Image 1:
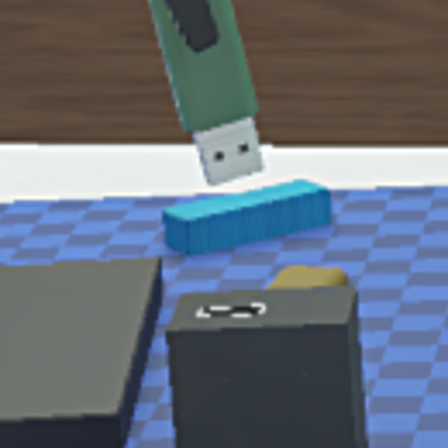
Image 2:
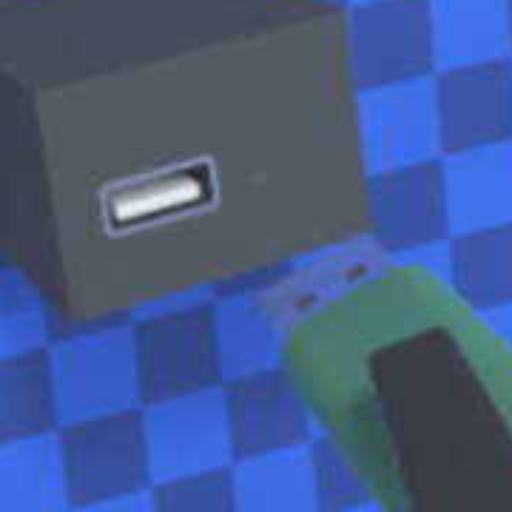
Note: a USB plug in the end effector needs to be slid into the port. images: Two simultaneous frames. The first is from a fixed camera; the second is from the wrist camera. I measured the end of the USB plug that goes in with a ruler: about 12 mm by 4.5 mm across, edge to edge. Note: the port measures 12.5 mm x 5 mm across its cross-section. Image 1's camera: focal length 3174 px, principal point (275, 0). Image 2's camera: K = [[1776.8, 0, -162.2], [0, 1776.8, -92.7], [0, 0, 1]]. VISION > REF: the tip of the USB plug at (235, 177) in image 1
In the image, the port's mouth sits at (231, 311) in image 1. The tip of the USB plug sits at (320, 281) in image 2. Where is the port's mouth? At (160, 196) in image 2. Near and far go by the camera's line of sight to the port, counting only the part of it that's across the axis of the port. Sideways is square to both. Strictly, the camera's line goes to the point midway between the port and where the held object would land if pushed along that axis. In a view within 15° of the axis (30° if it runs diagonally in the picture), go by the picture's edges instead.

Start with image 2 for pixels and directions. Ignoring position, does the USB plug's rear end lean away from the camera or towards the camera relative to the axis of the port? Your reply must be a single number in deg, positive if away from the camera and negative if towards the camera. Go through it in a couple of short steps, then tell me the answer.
Leading end at (320, 281)
10 mm back along its center line: (360, 327)
If it were straight, that would be at (378, 322)
The difference has a component of 11.0 px towards the camera
At about 9.48 px/mm, that's 11.0 / 9.48 = 1.2 mm
Its rear end leans asin(1.2 / 10) = 7° that way, so its leading end points away from the camera
Final answer: -7
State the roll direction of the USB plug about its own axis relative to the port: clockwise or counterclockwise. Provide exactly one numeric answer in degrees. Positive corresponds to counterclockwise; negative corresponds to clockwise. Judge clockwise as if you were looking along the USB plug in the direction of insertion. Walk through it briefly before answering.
Across its leading end, its midline runs from (264, 313) to (375, 249)
Matched to the port, that would run from (258, 294) to (381, 268)
So it's rolled about 20° counterclockwise
Final answer: 20
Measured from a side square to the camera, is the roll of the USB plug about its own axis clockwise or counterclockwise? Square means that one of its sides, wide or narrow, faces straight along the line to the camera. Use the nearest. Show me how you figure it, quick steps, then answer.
Across its leading end, its midline runs from (264, 313) to (375, 249)
Square to the camera, that would run from (270, 322) to (369, 240)
So it's rolled about 11° clockwise
Final answer: clockwise
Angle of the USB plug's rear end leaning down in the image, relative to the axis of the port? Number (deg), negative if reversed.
8
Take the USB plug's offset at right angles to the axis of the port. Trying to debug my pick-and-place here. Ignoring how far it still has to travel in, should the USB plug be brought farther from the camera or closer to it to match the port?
Closer
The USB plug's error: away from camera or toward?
Away from the camera.
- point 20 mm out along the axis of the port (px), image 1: (223, 217)
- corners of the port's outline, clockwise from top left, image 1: (202, 308), (262, 306), (260, 313), (199, 316)
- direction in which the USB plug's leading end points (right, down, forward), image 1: [0.25, 0.95, 0.17]
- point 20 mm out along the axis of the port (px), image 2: (248, 261)
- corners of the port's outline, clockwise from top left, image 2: (104, 190), (208, 160), (215, 202), (110, 232)
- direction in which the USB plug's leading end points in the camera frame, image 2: [-0.09, -0.20, 0.98]
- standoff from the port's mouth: 28.2 mm
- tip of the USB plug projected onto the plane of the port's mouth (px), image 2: (186, 187)
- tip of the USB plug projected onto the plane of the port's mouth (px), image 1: (246, 310)
